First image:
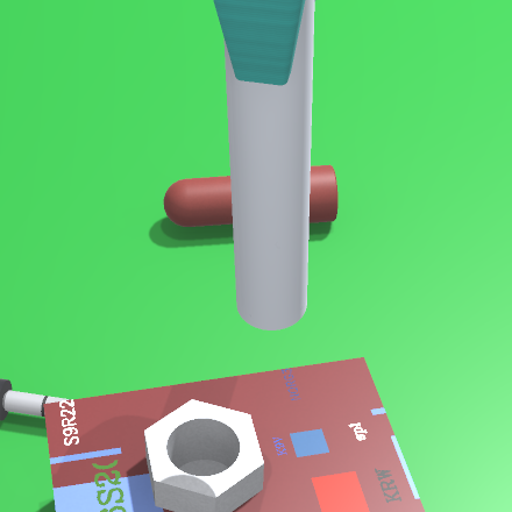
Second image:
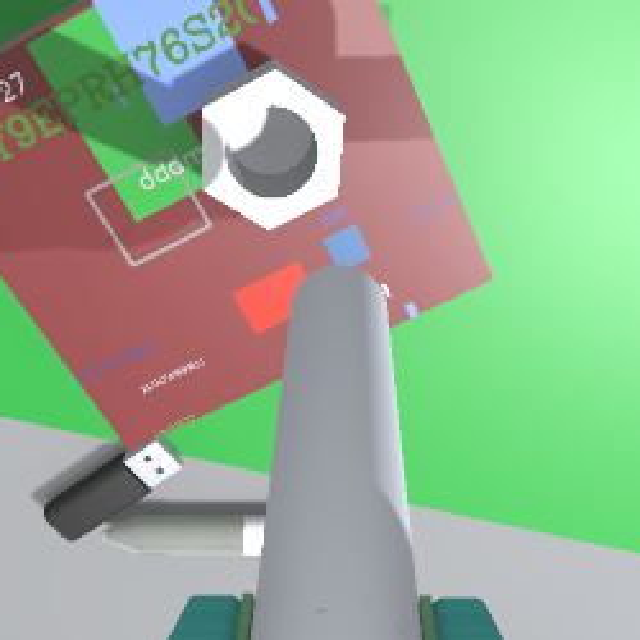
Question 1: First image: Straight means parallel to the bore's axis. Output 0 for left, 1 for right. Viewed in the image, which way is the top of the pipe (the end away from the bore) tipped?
0
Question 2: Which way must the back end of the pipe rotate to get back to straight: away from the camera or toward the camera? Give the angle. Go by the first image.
Away from the camera, 5°
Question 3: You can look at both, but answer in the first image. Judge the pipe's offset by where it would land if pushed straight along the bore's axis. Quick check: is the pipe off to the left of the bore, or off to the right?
It's off to the right.
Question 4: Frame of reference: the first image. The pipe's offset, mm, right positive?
15.2 mm
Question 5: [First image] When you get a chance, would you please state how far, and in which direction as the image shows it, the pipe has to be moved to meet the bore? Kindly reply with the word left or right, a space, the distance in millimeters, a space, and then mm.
left 15.2 mm
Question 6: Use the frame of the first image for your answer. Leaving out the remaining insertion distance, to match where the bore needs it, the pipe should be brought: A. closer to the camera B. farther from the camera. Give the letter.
A
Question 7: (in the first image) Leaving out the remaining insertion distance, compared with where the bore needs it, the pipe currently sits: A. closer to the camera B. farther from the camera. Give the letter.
B
